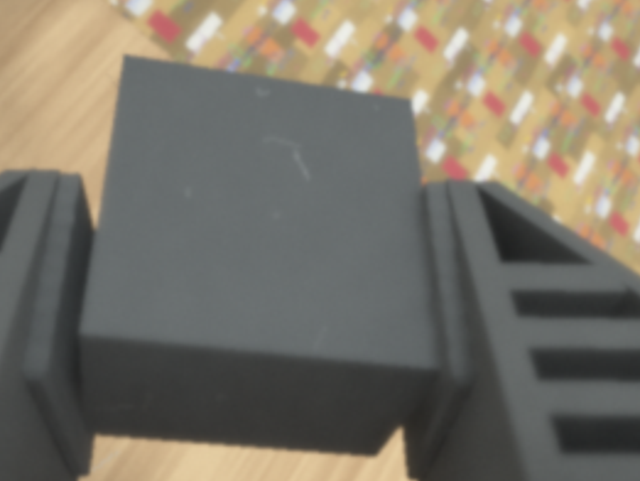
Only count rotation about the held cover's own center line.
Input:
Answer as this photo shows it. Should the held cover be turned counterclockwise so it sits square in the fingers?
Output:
yes
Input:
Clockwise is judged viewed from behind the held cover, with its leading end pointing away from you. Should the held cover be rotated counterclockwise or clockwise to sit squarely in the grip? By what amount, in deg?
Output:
counterclockwise, 9°
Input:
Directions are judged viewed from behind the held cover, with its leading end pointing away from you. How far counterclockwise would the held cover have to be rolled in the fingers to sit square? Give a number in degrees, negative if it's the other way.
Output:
9
